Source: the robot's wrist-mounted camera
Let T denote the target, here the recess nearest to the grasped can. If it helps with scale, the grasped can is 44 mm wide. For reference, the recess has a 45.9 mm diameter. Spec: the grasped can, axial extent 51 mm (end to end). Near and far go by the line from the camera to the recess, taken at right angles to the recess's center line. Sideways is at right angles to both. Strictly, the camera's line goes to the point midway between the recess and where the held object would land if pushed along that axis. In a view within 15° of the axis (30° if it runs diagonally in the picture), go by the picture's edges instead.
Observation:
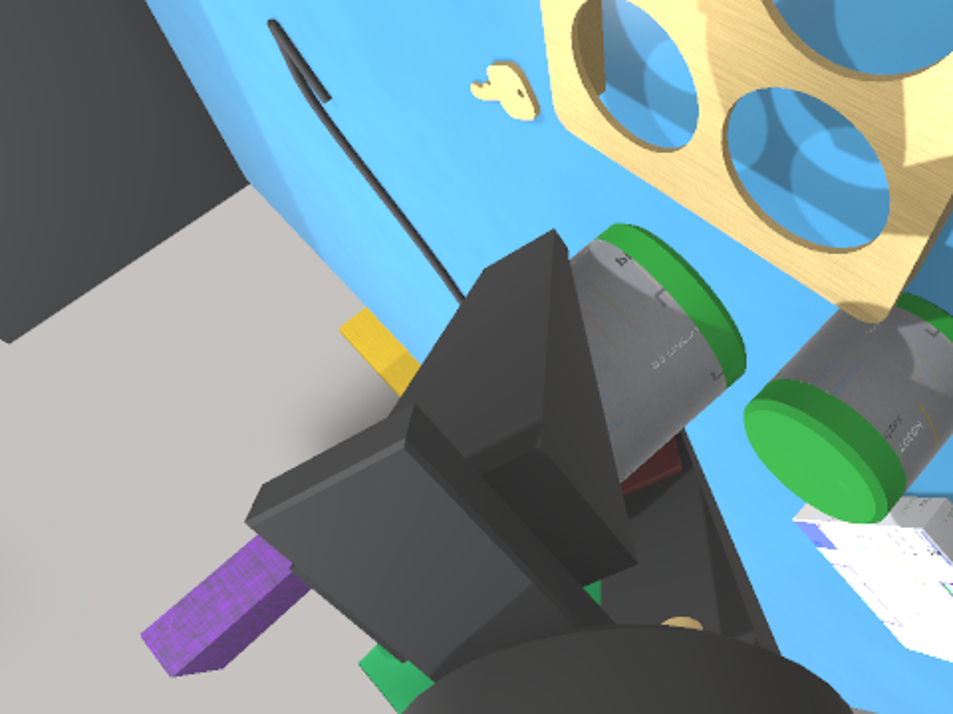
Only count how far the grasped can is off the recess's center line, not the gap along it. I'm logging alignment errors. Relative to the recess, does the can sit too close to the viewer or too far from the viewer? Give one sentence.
It sits too far from the viewer.
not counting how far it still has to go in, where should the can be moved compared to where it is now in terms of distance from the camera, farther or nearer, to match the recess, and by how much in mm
nearer, 4.6 mm
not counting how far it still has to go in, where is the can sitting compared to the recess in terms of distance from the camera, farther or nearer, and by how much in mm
farther, 4.6 mm
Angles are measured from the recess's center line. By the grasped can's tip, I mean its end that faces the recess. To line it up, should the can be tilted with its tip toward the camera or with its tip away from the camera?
Tilt it 11° with its tip away from the camera.
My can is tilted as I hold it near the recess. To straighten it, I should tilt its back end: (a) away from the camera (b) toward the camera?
b
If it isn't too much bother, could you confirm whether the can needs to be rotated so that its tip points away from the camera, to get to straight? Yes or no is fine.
Yes
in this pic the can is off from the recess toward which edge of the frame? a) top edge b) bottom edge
b
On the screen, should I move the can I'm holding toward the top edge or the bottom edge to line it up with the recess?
top
